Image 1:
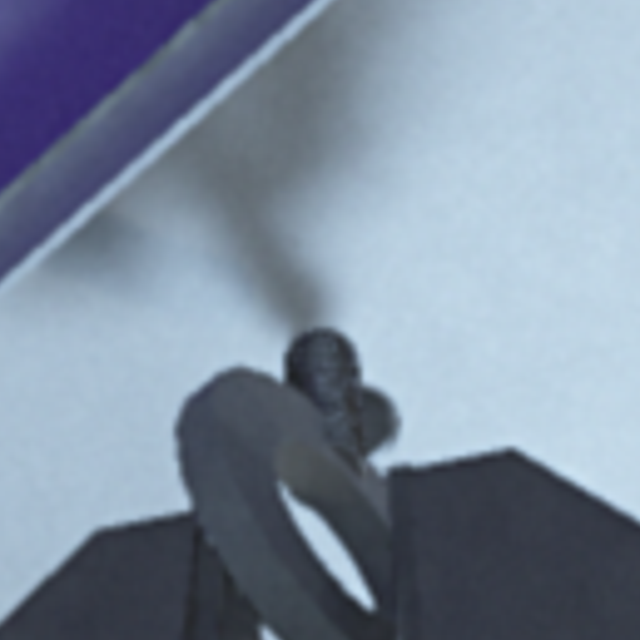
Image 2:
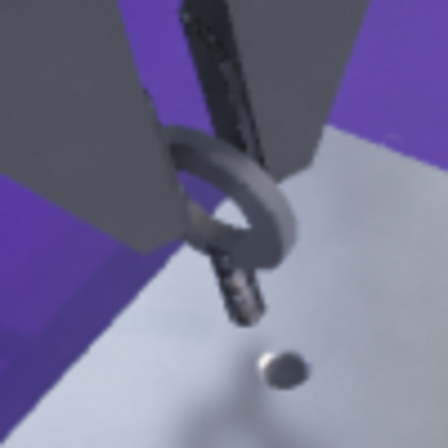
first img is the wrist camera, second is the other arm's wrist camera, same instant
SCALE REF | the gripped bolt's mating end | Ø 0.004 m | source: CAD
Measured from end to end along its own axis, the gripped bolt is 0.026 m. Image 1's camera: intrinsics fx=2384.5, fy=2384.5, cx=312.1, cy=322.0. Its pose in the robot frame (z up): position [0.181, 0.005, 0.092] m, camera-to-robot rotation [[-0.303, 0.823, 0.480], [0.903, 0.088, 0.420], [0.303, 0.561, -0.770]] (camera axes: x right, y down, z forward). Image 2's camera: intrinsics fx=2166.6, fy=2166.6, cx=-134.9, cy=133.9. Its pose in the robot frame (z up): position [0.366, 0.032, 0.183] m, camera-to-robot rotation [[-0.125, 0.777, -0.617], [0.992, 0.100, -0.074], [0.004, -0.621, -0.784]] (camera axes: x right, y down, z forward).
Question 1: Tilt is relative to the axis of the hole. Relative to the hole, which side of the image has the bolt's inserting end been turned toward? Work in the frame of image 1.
Right

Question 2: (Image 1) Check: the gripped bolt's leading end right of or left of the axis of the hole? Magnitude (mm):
left, 0.3 mm

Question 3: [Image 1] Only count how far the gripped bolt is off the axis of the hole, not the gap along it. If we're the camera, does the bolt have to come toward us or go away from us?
away from us

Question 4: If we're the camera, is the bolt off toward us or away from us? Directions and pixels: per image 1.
toward us

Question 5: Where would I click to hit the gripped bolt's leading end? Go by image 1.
(321, 360)

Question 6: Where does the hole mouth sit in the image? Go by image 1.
(351, 427)

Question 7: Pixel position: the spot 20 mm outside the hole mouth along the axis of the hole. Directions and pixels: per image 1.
(424, 631)

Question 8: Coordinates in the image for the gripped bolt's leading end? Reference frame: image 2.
(247, 312)

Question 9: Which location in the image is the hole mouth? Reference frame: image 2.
(284, 369)

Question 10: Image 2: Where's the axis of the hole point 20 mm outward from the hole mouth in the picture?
(273, 230)

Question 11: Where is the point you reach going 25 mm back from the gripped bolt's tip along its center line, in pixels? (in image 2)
(195, 148)

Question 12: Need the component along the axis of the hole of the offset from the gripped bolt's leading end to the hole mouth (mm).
3.2 mm

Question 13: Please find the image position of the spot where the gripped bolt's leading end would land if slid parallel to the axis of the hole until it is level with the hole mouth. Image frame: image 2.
(249, 333)

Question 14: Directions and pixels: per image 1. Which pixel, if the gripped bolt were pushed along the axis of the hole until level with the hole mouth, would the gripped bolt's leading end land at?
(312, 333)
